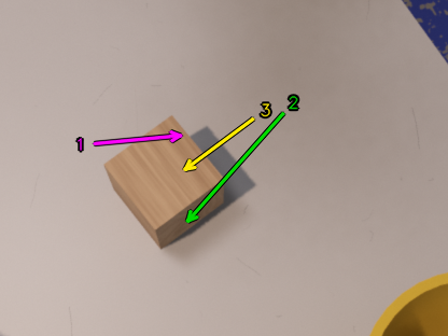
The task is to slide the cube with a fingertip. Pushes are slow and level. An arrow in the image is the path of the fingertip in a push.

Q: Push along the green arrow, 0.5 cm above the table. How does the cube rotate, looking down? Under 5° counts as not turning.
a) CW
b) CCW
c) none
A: a
